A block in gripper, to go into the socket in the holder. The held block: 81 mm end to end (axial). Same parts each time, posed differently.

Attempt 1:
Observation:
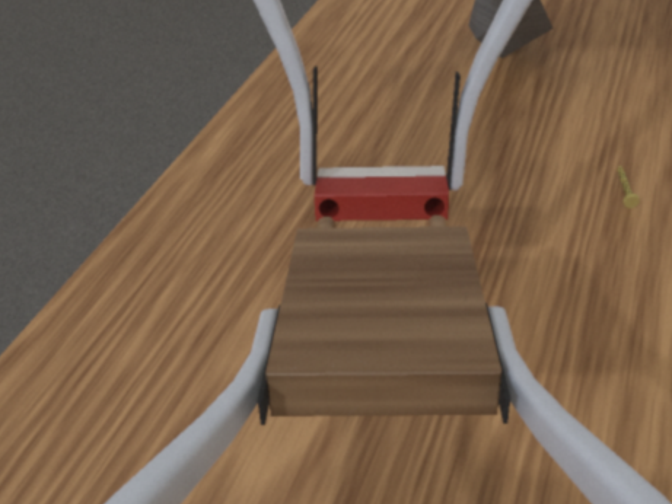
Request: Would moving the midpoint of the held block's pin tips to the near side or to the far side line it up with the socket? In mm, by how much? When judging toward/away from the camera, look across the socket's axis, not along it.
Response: 0.0 mm
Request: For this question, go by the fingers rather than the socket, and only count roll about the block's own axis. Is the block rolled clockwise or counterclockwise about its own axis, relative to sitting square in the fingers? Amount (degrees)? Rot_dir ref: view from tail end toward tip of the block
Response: 0°
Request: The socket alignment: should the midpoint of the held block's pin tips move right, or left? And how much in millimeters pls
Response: 0.0 mm
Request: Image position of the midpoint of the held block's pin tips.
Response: (381, 223)
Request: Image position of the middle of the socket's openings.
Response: (381, 207)
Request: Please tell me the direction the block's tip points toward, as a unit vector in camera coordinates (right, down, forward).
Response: [0.01, -0.53, 0.84]

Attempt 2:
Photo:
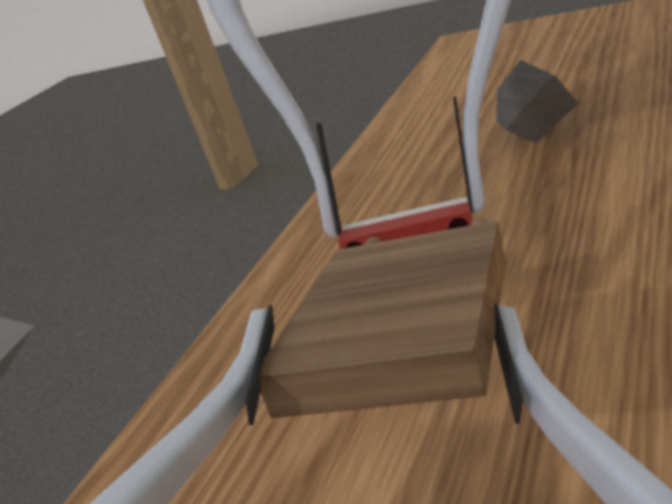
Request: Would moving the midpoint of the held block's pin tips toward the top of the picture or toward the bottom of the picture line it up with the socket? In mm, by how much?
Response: down, 2.7 mm
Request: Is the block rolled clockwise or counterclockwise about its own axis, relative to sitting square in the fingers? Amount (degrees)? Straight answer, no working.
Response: counterclockwise, 15°
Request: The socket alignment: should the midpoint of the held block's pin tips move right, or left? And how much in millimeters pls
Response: left, 6.0 mm
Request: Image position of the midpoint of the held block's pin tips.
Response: (426, 235)
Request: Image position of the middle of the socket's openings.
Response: (406, 239)
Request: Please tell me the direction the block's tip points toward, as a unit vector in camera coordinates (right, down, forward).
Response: [0.22, -0.47, 0.85]

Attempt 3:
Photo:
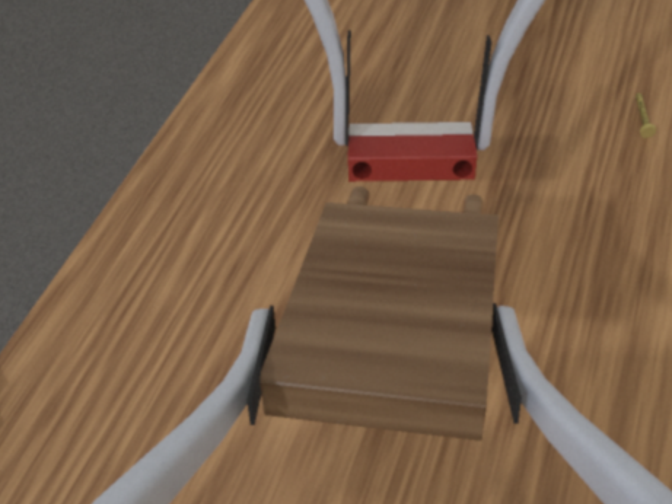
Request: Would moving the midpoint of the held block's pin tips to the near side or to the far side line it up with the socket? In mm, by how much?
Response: far side, 7.7 mm
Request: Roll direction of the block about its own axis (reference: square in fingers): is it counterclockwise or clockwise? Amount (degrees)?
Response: 0°
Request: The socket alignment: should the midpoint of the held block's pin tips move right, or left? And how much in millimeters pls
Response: left, 0.7 mm
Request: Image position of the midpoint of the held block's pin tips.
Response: (416, 197)
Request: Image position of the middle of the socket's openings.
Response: (412, 169)
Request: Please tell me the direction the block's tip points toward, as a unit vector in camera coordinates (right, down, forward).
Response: [0.17, -0.66, 0.73]

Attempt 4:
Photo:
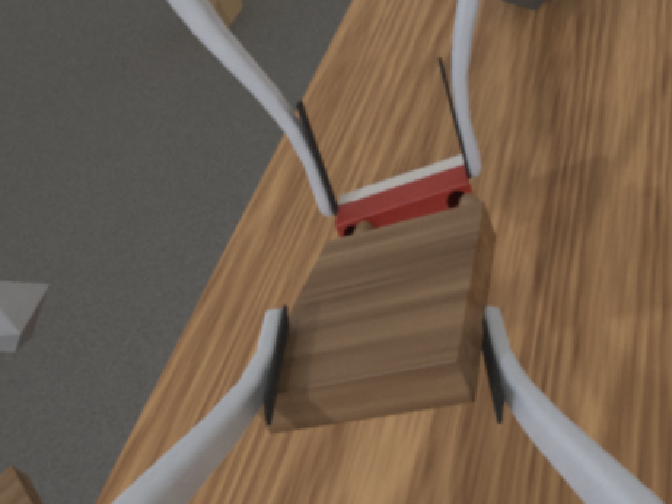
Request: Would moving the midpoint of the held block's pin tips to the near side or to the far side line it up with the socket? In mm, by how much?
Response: far side, 2.2 mm
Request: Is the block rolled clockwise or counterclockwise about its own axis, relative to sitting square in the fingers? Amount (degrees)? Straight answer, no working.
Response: counterclockwise, 21°
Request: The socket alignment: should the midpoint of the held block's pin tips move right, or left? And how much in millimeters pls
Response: left, 3.4 mm
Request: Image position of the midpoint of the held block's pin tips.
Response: (416, 215)
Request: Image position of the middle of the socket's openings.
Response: (404, 217)
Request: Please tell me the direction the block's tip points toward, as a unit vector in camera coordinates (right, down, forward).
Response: [0.20, -0.57, 0.79]

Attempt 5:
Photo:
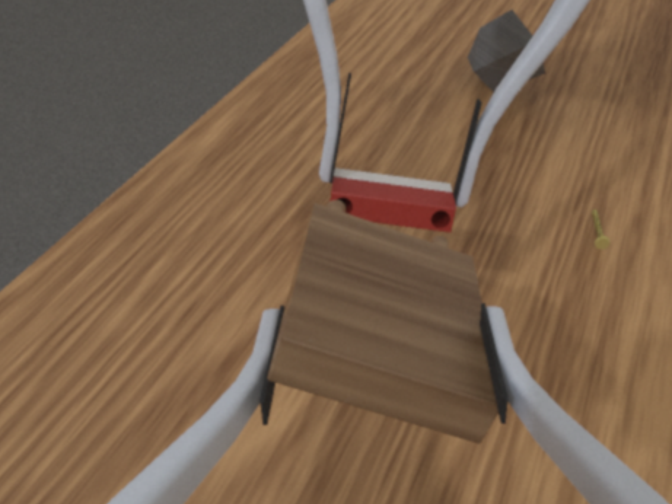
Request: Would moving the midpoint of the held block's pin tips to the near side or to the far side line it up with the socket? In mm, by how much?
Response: far side, 6.5 mm
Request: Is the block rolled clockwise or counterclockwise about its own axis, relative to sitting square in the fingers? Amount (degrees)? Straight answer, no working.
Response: clockwise, 21°
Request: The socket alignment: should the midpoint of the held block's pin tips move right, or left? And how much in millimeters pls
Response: right, 1.3 mm
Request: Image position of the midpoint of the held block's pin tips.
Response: (388, 225)
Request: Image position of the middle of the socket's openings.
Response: (392, 213)
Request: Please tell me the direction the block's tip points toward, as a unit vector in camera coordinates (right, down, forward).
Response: [0.03, -0.52, 0.85]

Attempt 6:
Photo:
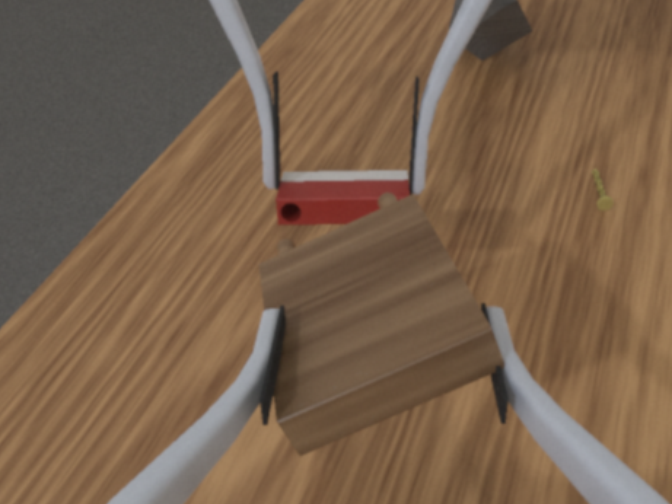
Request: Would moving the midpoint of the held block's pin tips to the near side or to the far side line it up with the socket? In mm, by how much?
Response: far side, 1.9 mm
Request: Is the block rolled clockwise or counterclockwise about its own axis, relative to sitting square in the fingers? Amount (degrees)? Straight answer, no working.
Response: counterclockwise, 21°
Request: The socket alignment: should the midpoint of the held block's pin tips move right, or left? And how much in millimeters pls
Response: right, 1.7 mm
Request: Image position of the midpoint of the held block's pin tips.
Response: (336, 223)
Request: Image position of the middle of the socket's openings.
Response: (343, 211)
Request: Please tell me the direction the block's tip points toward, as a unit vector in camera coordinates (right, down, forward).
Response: [-0.17, -0.53, 0.83]

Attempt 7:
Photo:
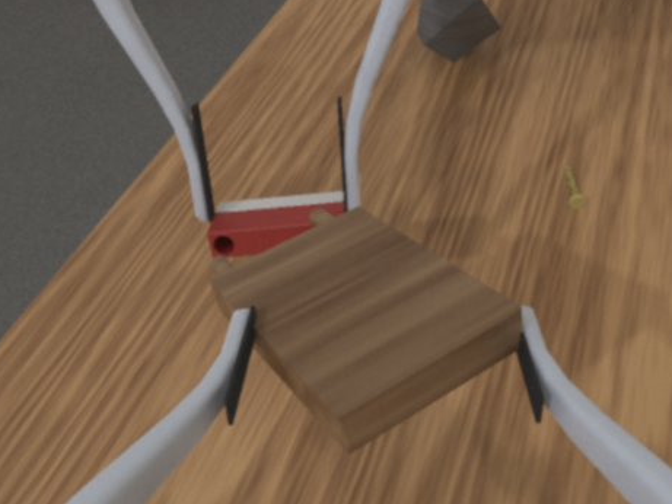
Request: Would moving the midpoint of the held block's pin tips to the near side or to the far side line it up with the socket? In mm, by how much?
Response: far side, 4.8 mm
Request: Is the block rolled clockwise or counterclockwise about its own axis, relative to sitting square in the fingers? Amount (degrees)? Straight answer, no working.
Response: counterclockwise, 12°
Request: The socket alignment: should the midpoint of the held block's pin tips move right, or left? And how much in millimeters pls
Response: right, 2.2 mm
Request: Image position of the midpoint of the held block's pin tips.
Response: (268, 239)
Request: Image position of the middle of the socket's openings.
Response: (276, 240)
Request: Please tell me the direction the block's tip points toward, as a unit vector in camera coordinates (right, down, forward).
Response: [-0.53, -0.43, 0.73]

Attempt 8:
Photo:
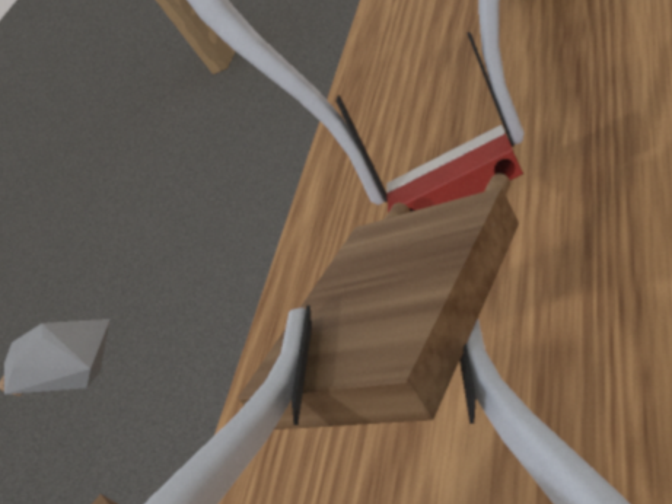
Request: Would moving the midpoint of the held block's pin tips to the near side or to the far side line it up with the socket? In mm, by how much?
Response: far side, 6.2 mm
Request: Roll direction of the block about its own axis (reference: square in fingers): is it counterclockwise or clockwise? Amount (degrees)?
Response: counterclockwise, 30°
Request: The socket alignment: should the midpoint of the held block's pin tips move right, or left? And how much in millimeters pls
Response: right, 1.8 mm
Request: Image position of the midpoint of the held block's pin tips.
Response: (449, 196)
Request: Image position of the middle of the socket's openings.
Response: (454, 193)
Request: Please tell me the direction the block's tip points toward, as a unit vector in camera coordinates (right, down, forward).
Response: [0.39, -0.66, 0.65]
